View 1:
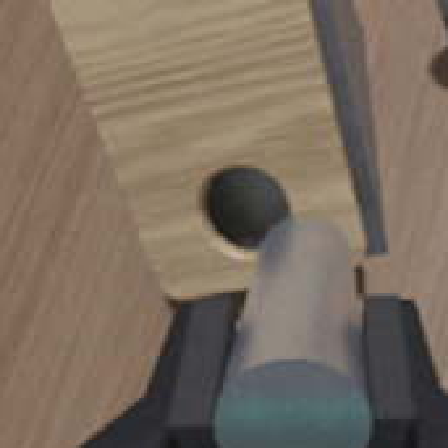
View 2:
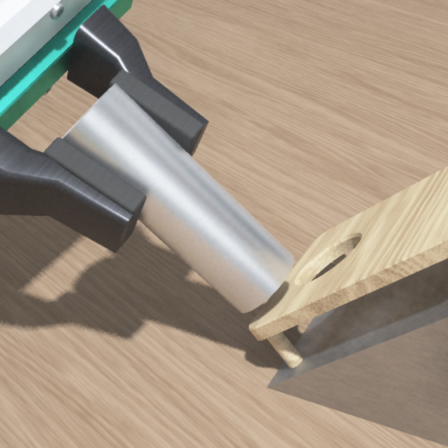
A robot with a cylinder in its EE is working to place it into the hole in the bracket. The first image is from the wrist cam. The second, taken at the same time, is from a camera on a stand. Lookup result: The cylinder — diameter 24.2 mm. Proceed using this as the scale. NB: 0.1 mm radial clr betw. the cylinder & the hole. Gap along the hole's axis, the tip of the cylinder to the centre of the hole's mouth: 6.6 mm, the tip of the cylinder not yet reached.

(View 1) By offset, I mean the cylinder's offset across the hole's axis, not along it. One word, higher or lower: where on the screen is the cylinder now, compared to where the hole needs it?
lower
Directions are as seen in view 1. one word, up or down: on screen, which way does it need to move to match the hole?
up
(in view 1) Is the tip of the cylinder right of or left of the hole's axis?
right
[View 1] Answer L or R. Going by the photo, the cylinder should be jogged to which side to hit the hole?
L
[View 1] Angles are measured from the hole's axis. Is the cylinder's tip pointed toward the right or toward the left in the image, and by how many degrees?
Toward the left, 10.1°
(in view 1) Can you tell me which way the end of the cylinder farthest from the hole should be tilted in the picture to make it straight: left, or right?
Left
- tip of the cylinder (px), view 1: [306, 260]
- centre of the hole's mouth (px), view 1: [244, 213]
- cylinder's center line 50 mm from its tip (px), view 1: [299, 353]
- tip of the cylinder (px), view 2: [265, 283]
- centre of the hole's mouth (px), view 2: [327, 258]
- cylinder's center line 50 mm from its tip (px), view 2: [146, 171]
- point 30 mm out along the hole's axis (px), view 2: [270, 183]
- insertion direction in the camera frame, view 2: [0.60, 0.77, 0.22]
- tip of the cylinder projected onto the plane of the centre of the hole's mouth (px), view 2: [278, 299]
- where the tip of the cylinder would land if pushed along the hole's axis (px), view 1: [311, 251]
